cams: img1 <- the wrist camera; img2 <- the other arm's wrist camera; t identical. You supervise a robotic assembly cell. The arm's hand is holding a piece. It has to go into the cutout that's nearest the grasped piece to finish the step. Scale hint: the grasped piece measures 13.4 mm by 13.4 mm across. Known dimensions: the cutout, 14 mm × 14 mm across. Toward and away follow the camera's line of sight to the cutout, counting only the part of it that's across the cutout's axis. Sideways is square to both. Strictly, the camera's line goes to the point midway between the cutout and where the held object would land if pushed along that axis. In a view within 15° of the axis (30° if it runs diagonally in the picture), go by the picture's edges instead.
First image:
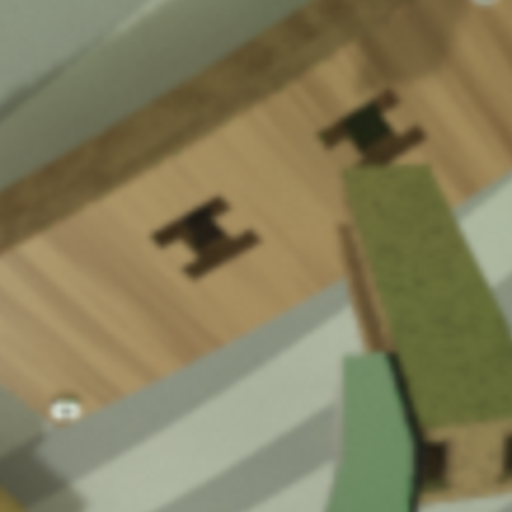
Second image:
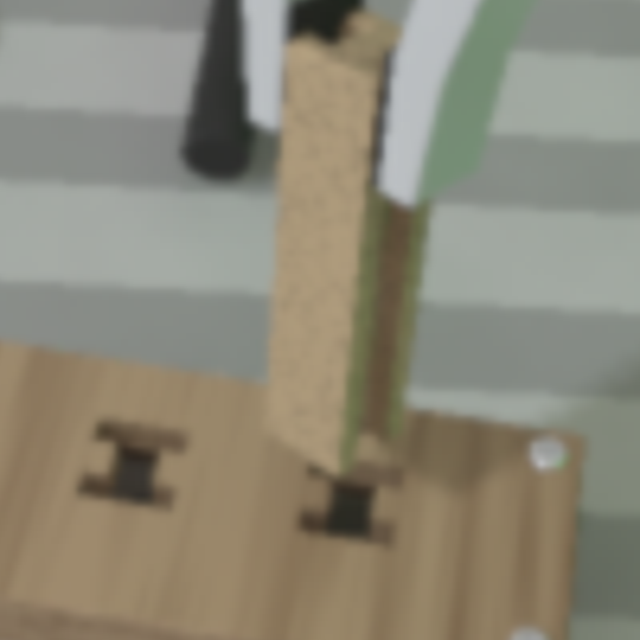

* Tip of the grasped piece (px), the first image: [380, 201]
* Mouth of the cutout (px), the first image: [373, 137]
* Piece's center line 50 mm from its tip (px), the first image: [457, 407]
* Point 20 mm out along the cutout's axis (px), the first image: [413, 212]
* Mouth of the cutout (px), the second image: [351, 498]
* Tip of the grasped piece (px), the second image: [333, 435]
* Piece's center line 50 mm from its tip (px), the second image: [363, 118]
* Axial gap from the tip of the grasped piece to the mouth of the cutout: 14 mm
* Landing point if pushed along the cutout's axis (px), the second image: [327, 492]
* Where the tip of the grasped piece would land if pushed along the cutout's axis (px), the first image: [353, 147]
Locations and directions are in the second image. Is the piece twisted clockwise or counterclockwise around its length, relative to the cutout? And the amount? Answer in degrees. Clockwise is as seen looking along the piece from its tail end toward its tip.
Clockwise, 34°
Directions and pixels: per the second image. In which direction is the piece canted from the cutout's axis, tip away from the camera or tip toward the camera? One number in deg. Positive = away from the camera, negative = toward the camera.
-13
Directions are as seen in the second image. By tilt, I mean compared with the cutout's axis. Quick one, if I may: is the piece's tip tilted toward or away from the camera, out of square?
Toward
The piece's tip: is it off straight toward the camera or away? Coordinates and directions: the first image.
Away, by 13°.
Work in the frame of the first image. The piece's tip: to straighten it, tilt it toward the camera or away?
Toward, by 13°.
